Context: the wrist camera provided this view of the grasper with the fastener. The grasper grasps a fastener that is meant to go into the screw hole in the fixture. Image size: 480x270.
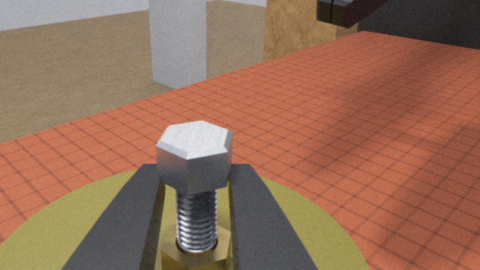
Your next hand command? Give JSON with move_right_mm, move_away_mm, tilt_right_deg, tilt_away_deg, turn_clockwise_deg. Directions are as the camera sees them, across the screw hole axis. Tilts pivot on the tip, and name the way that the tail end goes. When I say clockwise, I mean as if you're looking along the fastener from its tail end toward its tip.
{"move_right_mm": 0.0, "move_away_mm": -0.3, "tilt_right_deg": 0, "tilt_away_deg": 0, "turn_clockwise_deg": 0}
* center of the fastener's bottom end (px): (196, 240)
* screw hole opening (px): (196, 240)
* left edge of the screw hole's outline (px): (175, 241)
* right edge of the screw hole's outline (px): (218, 240)
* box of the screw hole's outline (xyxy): [175, 226, 218, 256]
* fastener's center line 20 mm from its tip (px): (196, 199)
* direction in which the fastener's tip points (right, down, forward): [0.00, 0.91, 0.42]
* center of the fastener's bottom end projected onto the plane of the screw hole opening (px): (196, 240)
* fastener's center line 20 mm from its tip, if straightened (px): (196, 199)
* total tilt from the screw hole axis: 0°
